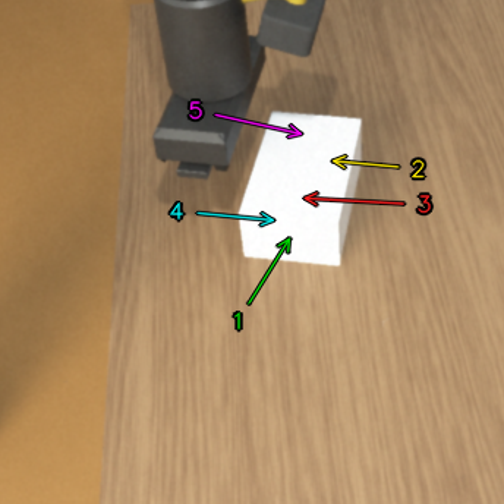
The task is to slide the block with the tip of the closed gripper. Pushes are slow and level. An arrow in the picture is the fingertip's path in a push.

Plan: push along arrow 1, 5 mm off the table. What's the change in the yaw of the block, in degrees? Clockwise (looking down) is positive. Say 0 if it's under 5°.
0
